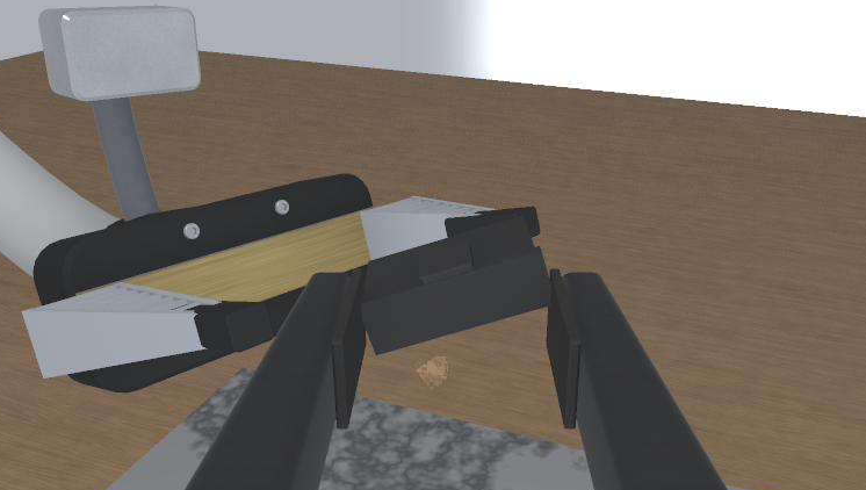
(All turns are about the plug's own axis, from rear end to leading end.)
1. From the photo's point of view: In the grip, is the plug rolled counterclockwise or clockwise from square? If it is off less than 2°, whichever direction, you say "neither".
counterclockwise

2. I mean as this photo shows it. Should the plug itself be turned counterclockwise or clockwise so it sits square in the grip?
clockwise

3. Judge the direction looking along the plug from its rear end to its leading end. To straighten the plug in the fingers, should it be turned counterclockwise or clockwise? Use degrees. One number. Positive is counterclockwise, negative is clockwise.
-17

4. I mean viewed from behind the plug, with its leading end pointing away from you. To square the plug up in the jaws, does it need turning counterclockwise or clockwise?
clockwise
